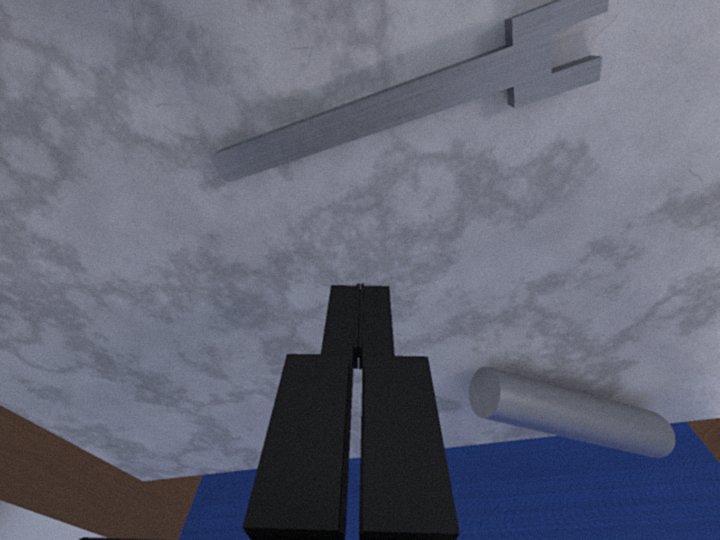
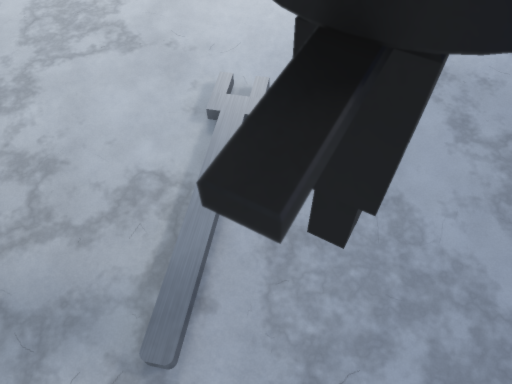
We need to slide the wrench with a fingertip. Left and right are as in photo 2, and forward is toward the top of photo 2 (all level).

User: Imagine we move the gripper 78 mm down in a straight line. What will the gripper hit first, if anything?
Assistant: The table
